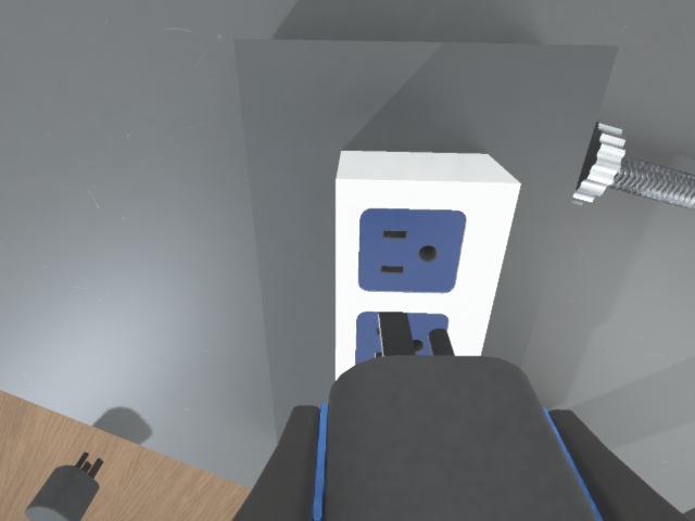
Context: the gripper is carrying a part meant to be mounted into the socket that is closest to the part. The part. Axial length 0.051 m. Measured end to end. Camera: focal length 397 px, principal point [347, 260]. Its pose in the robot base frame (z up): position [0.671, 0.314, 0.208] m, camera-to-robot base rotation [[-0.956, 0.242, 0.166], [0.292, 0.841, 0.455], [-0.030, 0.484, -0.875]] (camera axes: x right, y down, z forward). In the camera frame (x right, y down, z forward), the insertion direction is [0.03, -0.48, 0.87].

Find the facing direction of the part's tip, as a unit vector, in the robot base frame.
[0.02, -0.09, -1.00]
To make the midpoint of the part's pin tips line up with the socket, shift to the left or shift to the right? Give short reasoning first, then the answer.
Tip at [412, 334], socket at [409, 253]
Gap along the axis ≈ 40.2 mm
Pushed straight in, it lands at [398, 253]
Its miss has a component of 11.4 px to the left
Scale that way ≈ 3.16 px/mm
Offset = 11.4 / 3.16 = 3.6 mm
So: right
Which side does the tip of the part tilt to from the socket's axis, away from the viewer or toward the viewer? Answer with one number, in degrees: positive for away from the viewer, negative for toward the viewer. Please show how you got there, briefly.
If it were straight, the part would be seen about 40° from end-on
It's seen about 45° from end-on
Its rear end leans 45 - 40 = 5° away from the viewer, so its tip points toward the viewer
So: -5
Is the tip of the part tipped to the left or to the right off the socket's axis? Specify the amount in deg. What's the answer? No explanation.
1° left
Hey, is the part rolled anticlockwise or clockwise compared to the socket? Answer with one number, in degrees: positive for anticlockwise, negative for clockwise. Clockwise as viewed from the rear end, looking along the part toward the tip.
0
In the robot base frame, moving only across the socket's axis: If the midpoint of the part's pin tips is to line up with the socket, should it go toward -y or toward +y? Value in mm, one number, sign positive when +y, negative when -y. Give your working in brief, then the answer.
Move to the right ≈ 3.6 mm, along [-1.00, 0.05, 0.00]
Move away from the viewer ≈ 0.9 mm, along [0.05, 1.00, 0.00]
y: 3.6 × 0.05 + 0.9 × 1.0 = 1.1 mm
So: 1.1
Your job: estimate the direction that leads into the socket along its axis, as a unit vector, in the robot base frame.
[0.00, 0.00, -1.00]
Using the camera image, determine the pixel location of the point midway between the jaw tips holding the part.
[429, 425]
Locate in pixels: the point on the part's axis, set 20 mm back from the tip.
[427, 408]
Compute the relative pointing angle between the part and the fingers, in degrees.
3
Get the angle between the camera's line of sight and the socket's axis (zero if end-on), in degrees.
29
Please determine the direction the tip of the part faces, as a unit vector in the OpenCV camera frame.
[-0.01, -0.55, 0.83]
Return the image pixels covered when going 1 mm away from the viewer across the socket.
2.7
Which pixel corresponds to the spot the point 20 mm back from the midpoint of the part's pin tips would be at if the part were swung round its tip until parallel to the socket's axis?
[424, 403]
